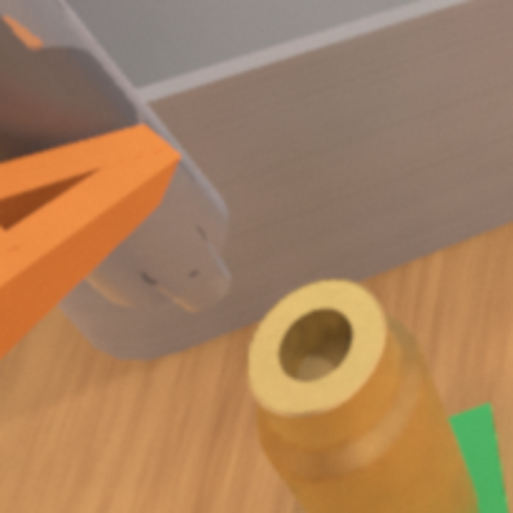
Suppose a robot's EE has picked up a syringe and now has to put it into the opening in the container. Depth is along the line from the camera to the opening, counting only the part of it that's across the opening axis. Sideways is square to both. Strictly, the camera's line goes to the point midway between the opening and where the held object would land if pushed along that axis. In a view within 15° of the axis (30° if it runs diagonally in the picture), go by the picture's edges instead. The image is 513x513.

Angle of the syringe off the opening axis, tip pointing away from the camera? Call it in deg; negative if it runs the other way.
+1
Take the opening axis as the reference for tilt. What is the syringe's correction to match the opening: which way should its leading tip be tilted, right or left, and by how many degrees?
Left, 4 degrees
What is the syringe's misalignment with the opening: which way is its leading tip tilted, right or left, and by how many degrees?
Right, 4 degrees
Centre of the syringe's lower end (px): (205, 287)
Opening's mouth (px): (316, 344)
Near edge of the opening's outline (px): (333, 371)
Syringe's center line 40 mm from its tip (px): (34, 109)
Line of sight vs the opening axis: 24°
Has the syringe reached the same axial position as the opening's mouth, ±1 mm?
No
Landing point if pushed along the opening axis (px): (254, 363)
